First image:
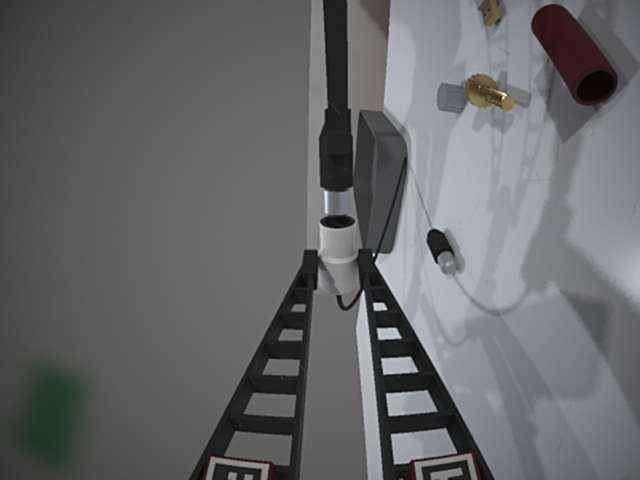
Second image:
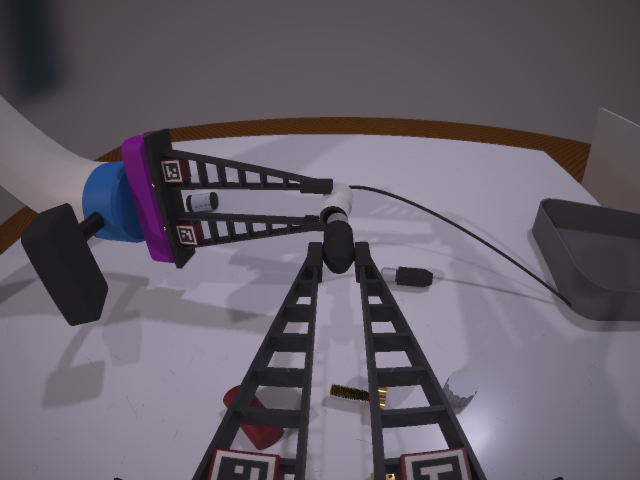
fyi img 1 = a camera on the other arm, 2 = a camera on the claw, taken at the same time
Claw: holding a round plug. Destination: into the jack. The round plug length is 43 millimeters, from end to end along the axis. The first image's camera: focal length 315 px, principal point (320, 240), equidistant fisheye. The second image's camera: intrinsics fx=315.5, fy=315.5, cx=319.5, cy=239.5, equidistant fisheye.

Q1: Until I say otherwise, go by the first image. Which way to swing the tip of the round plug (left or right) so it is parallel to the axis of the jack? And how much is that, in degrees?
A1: right, 0.3 deg

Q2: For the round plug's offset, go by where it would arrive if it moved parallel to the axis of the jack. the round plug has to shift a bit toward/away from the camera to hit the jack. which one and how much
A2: toward, 2.8 mm

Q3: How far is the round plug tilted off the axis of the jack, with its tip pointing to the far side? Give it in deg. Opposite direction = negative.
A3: -5.2

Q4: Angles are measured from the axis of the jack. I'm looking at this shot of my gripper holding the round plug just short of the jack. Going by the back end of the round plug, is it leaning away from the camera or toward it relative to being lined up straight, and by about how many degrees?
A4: Away from the camera, 5.2°
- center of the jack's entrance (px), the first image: (337, 221)
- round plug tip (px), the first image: (337, 214)
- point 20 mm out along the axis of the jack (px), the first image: (336, 179)
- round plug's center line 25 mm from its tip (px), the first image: (336, 161)
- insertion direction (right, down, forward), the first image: [0.04, 0.89, 0.46]
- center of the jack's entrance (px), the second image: (333, 219)
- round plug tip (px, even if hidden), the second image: (337, 220)
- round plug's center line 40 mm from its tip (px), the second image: (338, 261)
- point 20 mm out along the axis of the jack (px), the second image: (329, 236)
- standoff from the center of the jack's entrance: 2.0 mm
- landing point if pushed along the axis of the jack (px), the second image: (338, 218)
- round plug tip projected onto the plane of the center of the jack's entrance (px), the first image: (337, 218)
